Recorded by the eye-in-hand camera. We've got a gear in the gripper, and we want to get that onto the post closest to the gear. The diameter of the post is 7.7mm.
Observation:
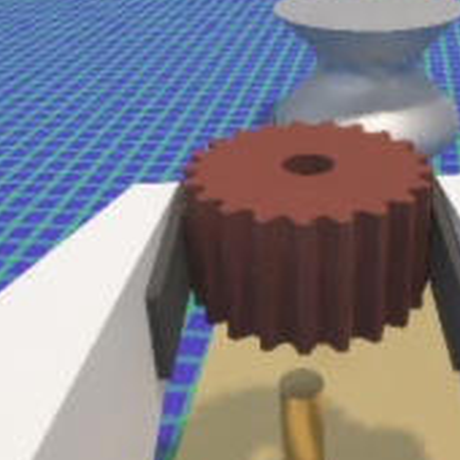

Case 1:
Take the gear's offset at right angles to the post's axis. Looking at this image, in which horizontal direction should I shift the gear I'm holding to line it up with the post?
To the left.

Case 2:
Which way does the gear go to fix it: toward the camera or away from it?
Toward the camera, 2 mm.

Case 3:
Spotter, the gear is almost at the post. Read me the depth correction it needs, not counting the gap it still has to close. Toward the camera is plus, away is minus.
+2 mm
